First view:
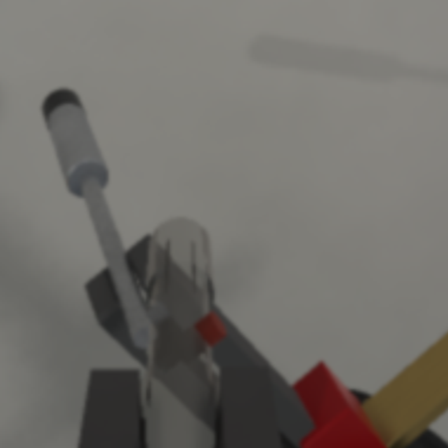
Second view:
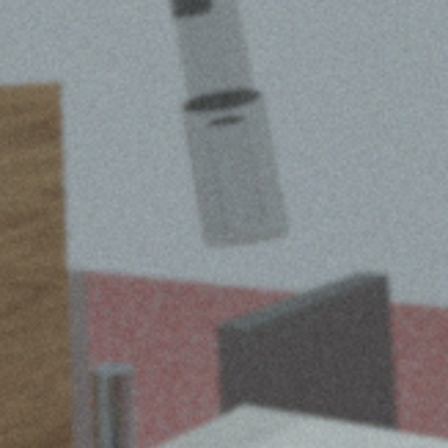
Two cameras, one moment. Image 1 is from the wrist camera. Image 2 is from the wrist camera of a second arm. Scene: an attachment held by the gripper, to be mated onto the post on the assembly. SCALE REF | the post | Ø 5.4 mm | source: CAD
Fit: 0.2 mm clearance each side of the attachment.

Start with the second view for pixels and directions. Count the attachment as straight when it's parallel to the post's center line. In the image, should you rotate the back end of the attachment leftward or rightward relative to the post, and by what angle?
Rightward, 7°
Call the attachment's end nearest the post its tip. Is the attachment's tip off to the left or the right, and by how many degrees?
The right, 7°
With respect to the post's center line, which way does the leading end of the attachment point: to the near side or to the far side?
near side
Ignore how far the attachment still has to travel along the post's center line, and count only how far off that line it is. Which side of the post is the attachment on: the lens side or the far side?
the far side
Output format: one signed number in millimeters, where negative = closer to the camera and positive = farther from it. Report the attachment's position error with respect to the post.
23
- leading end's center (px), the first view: (180, 247)
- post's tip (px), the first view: (145, 337)
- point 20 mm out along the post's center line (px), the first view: (169, 403)
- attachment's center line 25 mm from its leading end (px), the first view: (180, 305)
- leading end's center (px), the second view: (247, 239)
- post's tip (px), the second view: (112, 368)
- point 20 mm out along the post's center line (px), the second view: (108, 210)
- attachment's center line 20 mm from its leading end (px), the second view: (223, 107)
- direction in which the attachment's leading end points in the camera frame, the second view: [0.14, 0.92, -0.38]
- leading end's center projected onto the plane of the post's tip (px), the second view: (250, 319)
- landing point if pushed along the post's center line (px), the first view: (165, 216)
